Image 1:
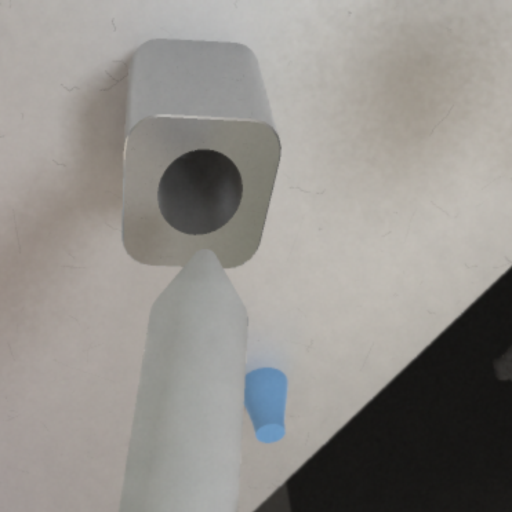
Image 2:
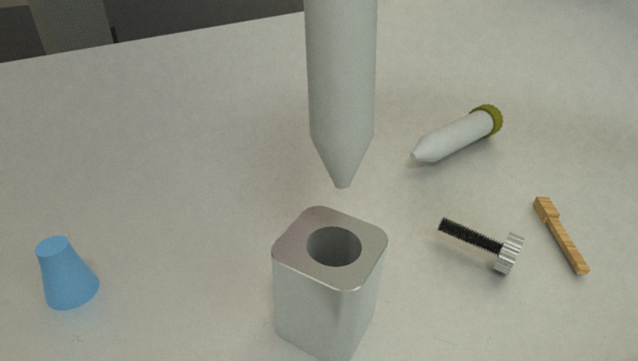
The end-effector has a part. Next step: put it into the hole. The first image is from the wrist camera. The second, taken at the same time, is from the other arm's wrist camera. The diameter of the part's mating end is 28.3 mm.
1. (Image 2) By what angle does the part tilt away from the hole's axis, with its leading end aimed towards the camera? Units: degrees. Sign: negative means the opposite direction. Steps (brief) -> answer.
Leading end at (342, 185)
50 mm back along its center line: (341, 78)
If it were straight, that would be at (351, 85)
The difference has a component of 7.5 px further from the camera
At about 0.95 px/mm, that's 7.5 / 0.95 = 7.9 mm
Its tail end leans asin(7.9 / 50) = 9° that way, so its leading end points nearer to the camera
Answer: 9

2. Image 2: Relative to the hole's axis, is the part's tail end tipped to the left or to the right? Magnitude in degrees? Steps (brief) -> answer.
Leading end at (342, 185)
50 mm back along its center line: (341, 78)
If it were straight, that would be at (351, 85)
The difference has a component of 11.4 px to the left
At about 2.46 px/mm, that's 11.4 / 2.46 = 4.6 mm
Its tail end leans asin(4.6 / 50) = 5° that way, so its leading end points to the right
Answer: 5° left
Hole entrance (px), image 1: (199, 194)
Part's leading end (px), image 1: (204, 258)
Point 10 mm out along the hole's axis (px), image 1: (201, 210)
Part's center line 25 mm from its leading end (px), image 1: (198, 319)
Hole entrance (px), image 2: (334, 245)
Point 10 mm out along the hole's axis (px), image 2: (335, 231)
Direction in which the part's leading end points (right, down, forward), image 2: [0.03, 0.90, 0.44]
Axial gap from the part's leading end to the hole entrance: 39.8 mm
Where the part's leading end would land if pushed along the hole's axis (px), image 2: (336, 245)
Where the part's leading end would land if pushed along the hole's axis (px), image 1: (198, 191)
